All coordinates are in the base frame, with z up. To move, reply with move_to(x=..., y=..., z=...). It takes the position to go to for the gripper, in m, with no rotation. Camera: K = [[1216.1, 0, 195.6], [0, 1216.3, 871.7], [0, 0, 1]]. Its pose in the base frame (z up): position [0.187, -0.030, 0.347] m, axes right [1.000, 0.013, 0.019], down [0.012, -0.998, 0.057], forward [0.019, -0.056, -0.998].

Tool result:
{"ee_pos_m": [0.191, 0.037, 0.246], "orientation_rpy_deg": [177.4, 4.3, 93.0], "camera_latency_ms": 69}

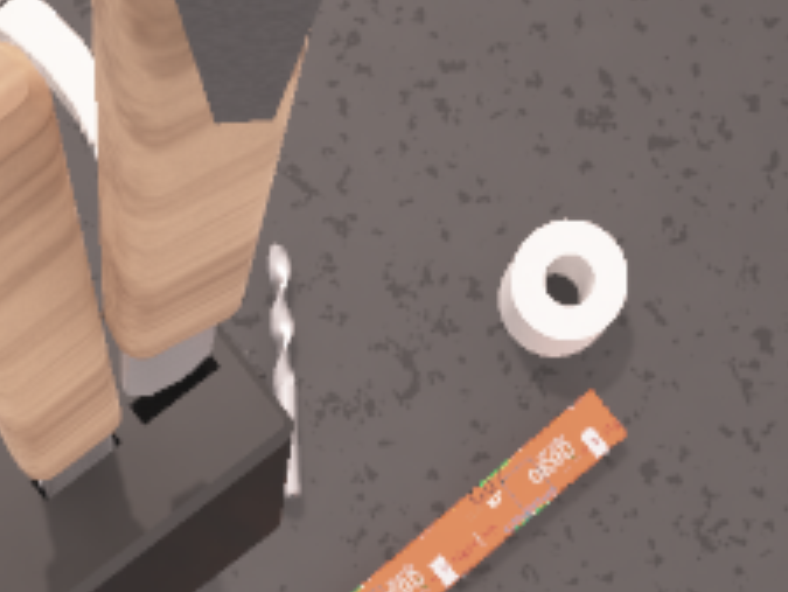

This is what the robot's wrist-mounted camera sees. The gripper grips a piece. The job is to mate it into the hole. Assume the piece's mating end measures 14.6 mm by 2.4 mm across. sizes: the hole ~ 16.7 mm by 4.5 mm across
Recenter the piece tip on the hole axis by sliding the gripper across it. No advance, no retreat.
move_to(x=0.192, y=0.042, z=0.246)
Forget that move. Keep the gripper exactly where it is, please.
move_to(x=0.191, y=0.037, z=0.246)
